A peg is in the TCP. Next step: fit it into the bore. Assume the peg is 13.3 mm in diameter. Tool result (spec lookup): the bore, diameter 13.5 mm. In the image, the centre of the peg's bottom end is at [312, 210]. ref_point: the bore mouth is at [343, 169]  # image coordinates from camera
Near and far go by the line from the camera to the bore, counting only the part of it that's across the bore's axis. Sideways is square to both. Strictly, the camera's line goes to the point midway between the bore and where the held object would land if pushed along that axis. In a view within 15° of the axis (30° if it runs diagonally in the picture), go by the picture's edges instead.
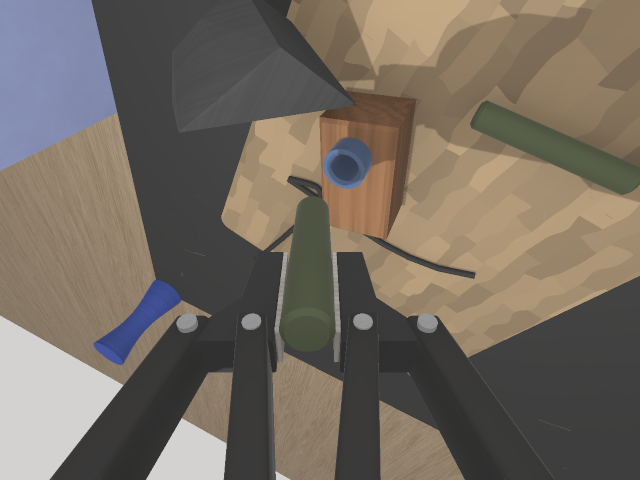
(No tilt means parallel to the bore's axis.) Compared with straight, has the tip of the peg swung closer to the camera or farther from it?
farther

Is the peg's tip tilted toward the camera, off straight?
No.

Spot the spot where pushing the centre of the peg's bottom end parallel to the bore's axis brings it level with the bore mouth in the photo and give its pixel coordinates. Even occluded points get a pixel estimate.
[338, 174]

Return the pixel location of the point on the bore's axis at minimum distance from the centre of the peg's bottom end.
[318, 205]

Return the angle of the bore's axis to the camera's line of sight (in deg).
36 deg

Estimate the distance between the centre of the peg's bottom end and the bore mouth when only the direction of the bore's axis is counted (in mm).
29 mm

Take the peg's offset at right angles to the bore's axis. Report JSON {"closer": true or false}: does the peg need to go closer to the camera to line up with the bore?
{"closer": true}

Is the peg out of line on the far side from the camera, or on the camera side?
On the far side from the camera, 4 mm.

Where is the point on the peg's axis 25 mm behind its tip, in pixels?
[311, 238]

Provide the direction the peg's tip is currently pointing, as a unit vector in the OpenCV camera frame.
[0.00, -0.46, 0.89]

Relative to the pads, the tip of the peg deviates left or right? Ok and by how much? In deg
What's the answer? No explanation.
0 deg
